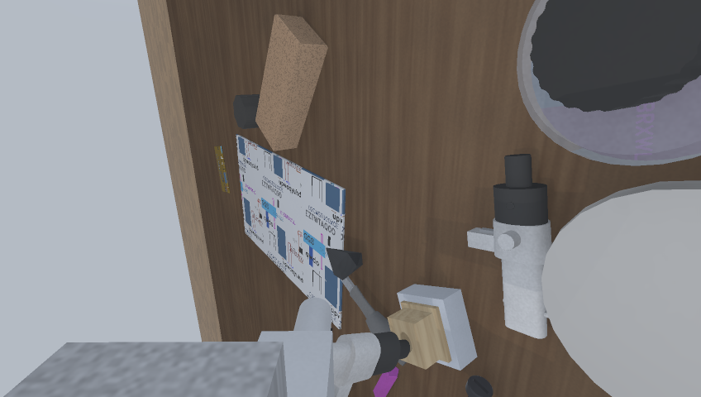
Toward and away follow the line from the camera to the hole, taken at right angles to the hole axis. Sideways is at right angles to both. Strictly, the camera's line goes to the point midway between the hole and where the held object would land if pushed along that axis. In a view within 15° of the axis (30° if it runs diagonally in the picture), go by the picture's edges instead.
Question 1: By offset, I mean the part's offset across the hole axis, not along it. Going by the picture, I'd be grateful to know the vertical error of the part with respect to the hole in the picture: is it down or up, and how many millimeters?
Down, 2 mm
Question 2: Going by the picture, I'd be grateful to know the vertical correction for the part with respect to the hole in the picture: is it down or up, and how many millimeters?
Up, 2 mm
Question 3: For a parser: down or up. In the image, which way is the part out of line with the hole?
down
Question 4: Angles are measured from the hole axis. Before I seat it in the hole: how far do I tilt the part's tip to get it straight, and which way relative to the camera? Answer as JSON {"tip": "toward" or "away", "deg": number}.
{"tip": "toward", "deg": 17}
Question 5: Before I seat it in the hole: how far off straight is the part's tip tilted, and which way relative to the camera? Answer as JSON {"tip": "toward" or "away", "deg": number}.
{"tip": "away", "deg": 17}
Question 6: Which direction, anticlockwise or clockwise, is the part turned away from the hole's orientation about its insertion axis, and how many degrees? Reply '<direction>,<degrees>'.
clockwise,27
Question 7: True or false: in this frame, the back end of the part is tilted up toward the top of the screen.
True
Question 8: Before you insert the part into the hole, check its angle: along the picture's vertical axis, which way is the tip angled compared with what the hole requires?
Down
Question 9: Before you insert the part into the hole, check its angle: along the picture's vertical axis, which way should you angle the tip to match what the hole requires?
Up
